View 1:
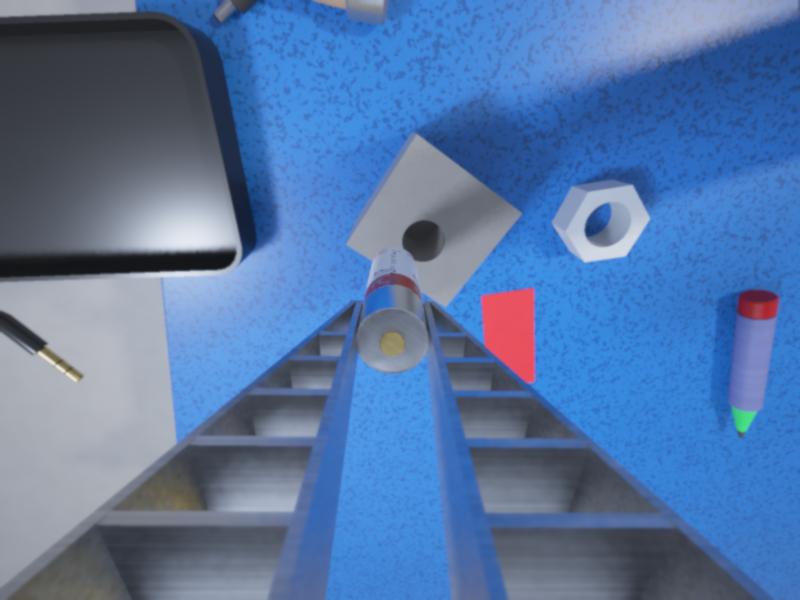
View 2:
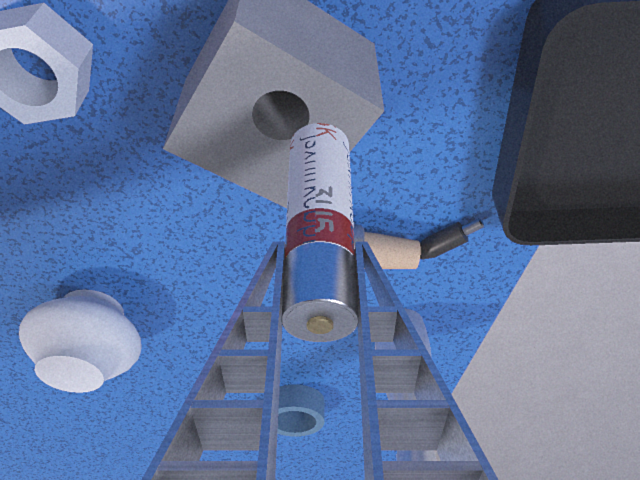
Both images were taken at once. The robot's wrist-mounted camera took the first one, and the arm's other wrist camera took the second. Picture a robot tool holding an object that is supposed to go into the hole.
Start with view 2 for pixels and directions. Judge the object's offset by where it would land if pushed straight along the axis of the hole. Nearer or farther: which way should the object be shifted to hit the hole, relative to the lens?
Farther
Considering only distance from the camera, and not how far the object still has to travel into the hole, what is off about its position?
It is too close to the camera
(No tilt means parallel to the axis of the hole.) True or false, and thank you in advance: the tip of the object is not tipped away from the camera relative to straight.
True
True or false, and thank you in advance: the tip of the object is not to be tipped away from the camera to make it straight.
False
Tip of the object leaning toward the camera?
Yes
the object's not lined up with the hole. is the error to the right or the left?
to the right
